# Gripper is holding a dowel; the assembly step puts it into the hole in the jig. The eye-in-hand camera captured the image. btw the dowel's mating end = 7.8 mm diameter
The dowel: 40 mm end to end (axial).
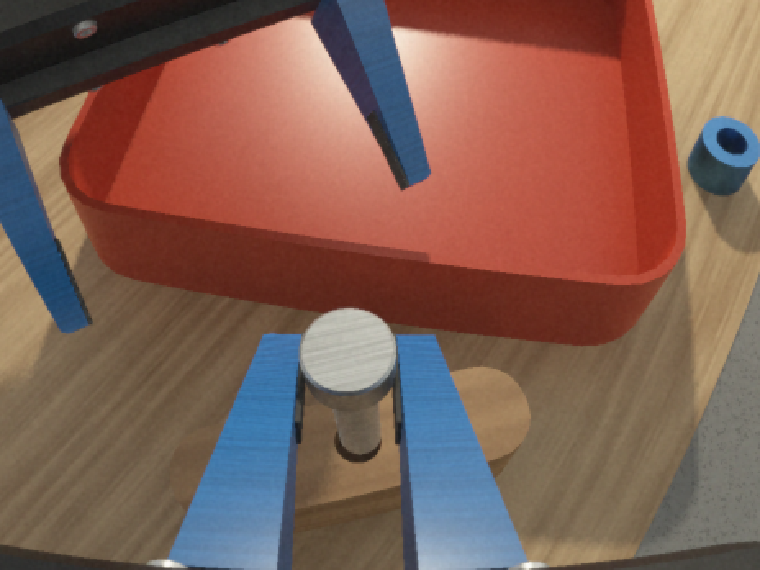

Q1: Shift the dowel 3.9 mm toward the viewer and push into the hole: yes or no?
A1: No. That move goes the wrong way. Tilt the dowel's top 4 degrees to the right, pivoting on its bottom. Shift the dowel 3.9 mm away from the viewer. Then guide it straight in.
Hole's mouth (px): (357, 441)
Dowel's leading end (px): (360, 434)
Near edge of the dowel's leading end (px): (359, 454)
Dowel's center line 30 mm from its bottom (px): (351, 375)
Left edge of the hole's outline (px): (334, 439)
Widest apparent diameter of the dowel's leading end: 42 px
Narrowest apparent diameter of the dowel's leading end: 38 px
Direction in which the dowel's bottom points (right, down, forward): [0.06, 0.65, 0.75]
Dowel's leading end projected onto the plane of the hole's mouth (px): (358, 458)
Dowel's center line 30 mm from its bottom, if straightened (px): (363, 376)
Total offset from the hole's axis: 3.9 mm
